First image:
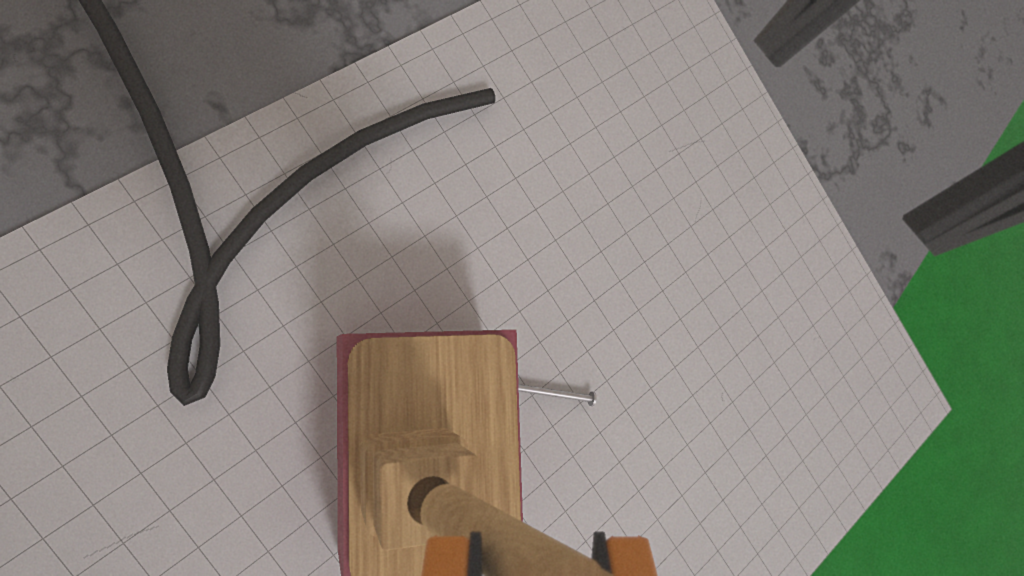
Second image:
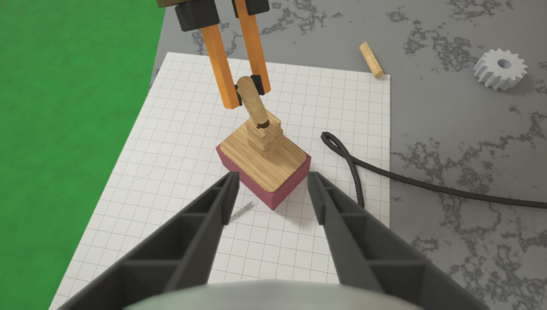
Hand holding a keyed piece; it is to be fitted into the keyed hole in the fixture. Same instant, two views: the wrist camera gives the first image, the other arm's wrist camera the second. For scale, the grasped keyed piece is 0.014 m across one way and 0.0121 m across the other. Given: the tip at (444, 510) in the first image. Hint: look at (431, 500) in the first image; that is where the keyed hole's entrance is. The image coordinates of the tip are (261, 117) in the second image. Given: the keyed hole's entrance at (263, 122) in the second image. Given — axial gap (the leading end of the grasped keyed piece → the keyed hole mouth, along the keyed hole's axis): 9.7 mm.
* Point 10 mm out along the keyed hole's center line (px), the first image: (439, 511)
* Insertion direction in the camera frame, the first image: [-0.33, 0.10, 0.94]
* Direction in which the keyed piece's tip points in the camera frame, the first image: [-0.50, 0.07, 0.86]
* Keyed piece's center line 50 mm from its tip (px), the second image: (246, 86)
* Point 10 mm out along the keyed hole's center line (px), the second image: (262, 116)
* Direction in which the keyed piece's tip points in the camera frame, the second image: [0.19, 0.34, 0.92]
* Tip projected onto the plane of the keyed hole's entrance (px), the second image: (262, 123)
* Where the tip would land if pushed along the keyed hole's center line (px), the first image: (436, 500)
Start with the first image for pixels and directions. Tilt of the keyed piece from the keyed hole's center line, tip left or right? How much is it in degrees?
Left, 11°
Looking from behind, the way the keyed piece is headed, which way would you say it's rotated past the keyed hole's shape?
Clockwise.
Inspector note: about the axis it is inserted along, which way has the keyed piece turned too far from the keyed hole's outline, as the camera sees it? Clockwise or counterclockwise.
clockwise
